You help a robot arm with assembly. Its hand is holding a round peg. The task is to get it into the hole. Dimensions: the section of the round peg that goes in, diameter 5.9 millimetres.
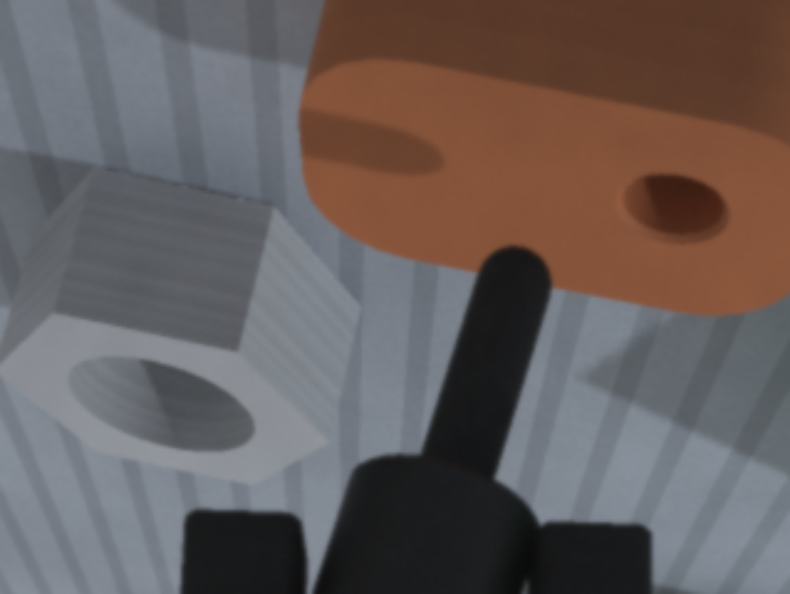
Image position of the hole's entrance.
(672,210)

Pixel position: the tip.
(523,253)

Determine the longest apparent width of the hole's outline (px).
102

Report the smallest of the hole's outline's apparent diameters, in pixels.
60

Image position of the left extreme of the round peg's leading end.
(507,248)

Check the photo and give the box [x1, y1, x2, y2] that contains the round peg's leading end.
[507, 242, 540, 264]

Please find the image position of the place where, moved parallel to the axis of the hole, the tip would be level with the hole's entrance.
(538,182)

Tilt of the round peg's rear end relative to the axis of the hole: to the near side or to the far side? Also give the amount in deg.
0°

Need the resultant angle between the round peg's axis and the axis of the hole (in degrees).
5
